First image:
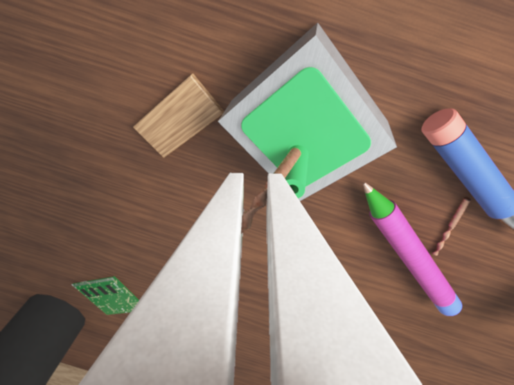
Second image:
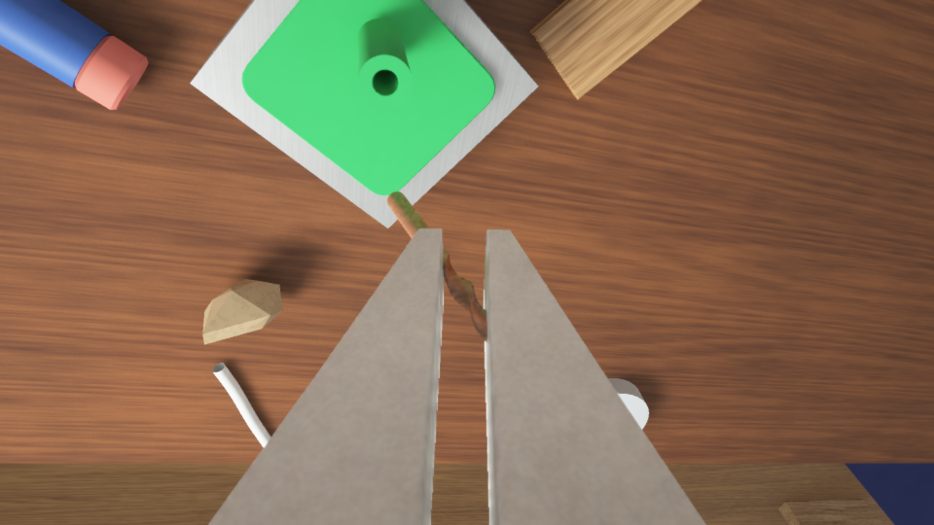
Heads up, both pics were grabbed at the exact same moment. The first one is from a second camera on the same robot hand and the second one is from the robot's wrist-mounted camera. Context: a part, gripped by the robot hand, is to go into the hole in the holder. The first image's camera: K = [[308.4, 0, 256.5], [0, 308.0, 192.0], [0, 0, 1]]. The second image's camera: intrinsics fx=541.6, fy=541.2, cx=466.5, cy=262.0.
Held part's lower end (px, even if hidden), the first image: (296, 152)
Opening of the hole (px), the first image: (292, 189)
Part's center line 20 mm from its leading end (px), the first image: (276, 179)
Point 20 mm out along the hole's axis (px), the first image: (288, 218)
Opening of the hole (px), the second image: (385, 82)
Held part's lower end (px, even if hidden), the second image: (395, 199)
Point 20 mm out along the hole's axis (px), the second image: (391, 119)
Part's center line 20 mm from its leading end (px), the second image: (428, 243)
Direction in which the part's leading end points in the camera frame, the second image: [-0.42, -0.53, 0.73]
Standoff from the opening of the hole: 7.2 mm
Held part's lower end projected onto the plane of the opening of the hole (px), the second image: (393, 183)
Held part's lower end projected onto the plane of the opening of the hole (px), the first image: (297, 143)
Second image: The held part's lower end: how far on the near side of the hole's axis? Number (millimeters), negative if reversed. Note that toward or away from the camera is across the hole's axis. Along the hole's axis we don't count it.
-23.8
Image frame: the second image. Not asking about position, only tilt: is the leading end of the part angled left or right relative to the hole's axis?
Left
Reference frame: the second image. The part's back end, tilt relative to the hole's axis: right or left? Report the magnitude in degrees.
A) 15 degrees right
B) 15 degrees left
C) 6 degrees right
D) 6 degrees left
A
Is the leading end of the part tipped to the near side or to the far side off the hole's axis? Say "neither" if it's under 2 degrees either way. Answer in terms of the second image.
neither
